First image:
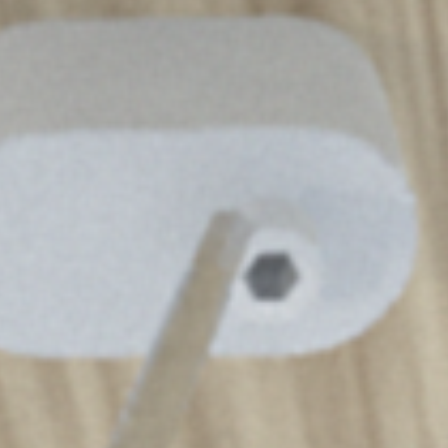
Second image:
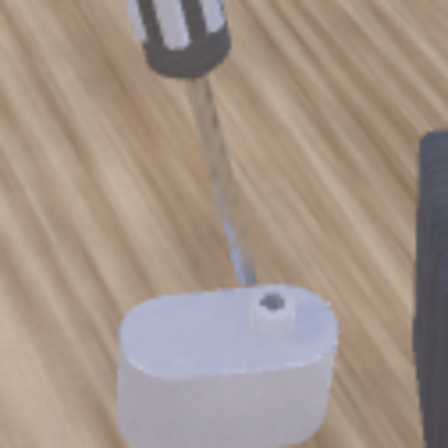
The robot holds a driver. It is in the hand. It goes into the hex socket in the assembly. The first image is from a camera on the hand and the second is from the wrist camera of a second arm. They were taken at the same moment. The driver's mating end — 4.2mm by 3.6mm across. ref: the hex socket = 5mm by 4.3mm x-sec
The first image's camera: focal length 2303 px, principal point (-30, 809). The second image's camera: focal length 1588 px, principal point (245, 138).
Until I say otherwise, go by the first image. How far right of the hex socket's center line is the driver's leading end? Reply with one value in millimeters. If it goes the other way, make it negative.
-2.7
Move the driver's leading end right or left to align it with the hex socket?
Right
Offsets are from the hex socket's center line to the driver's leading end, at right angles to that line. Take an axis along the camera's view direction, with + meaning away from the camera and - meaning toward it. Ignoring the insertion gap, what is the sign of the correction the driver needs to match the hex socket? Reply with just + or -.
+
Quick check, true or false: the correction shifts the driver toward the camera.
False
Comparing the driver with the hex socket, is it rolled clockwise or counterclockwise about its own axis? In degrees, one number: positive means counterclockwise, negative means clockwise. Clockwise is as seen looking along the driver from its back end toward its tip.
10
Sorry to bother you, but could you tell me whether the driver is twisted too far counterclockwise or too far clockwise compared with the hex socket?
Counterclockwise
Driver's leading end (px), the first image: (230, 230)
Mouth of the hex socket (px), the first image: (271, 277)
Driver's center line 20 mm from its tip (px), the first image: (179, 349)
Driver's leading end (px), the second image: (249, 279)
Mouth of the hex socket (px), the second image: (273, 301)
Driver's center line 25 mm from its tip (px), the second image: (224, 186)
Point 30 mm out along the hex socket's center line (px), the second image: (288, 182)
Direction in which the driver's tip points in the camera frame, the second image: [0.17, 0.71, 0.68]
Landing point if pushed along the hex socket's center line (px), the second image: (248, 284)
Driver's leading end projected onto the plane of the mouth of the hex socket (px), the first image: (229, 222)
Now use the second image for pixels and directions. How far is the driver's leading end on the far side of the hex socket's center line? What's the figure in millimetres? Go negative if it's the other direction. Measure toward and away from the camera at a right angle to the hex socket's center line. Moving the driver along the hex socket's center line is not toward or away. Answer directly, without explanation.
3.6
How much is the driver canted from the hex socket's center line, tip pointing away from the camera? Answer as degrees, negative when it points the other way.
4
